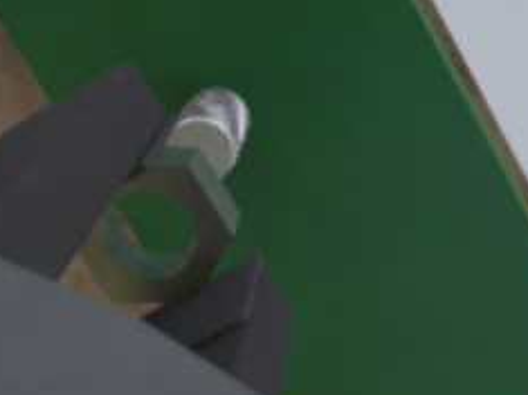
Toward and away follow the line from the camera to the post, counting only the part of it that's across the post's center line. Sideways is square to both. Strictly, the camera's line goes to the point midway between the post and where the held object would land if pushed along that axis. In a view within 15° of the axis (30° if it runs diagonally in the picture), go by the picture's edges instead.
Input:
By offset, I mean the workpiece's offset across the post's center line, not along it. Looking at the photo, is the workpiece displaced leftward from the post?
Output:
Yes
